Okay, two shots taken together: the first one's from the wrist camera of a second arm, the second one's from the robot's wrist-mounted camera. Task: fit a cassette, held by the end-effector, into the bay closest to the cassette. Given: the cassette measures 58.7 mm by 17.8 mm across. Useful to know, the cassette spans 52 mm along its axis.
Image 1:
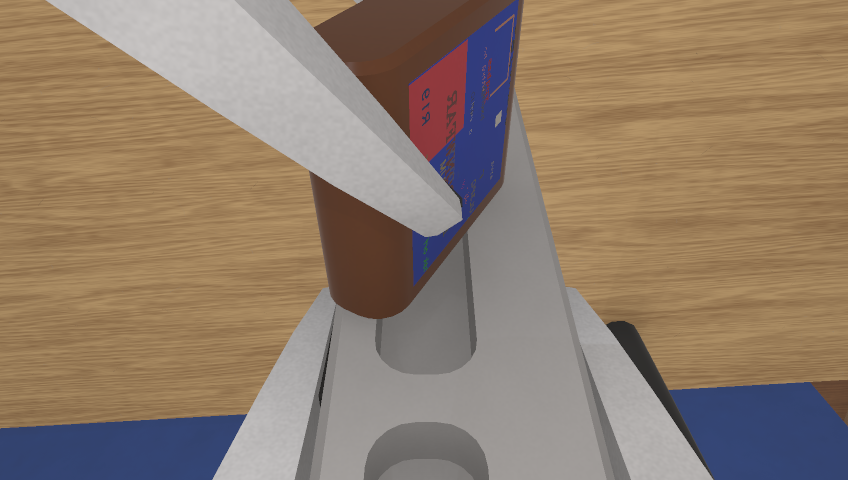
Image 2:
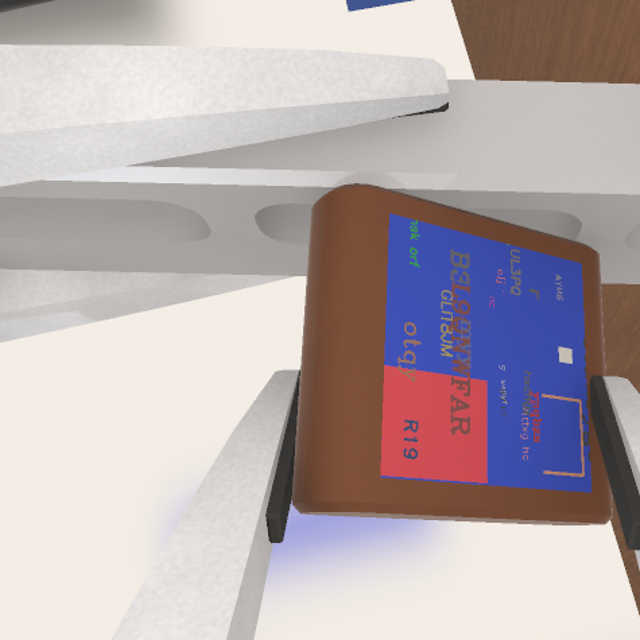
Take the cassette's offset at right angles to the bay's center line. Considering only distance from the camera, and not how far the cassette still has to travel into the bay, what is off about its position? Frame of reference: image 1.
It is too far from the camera

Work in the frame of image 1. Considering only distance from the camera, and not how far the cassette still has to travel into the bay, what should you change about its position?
Move it closer to the camera

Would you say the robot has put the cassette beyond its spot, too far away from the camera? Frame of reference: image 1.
Yes

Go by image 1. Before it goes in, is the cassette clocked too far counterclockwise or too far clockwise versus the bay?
clockwise

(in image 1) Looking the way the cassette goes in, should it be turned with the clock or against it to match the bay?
Against it

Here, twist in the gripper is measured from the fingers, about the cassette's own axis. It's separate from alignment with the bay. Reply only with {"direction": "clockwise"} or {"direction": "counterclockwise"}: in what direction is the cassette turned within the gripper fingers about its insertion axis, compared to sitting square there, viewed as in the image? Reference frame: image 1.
{"direction": "clockwise"}

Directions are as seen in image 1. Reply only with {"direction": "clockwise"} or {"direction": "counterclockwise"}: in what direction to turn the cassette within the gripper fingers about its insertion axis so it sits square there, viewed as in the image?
{"direction": "counterclockwise"}

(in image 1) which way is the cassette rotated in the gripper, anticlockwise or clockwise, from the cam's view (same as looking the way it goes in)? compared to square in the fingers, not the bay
clockwise
